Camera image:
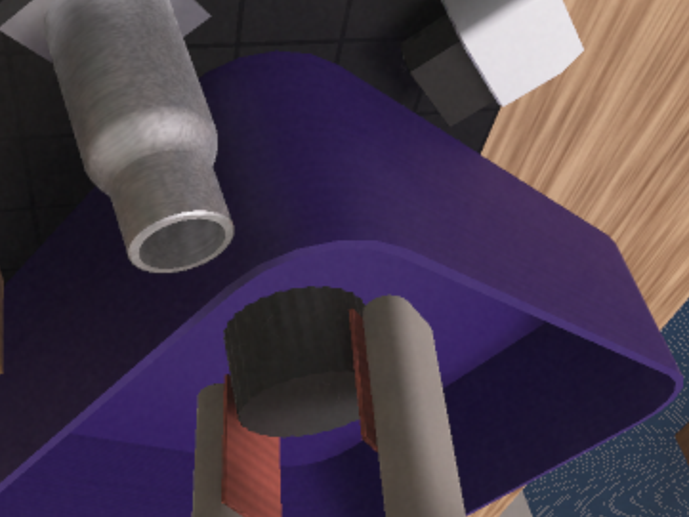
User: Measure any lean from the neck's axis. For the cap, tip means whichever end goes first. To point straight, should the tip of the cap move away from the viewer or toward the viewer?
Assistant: toward
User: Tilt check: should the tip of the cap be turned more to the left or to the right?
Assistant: left
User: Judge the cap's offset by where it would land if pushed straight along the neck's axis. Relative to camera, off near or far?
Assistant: Far
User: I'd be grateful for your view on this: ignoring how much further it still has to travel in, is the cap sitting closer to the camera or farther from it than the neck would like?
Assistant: farther
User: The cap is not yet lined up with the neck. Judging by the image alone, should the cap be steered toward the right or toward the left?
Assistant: Toward the left
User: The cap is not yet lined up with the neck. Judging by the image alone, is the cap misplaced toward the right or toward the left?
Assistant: Toward the right
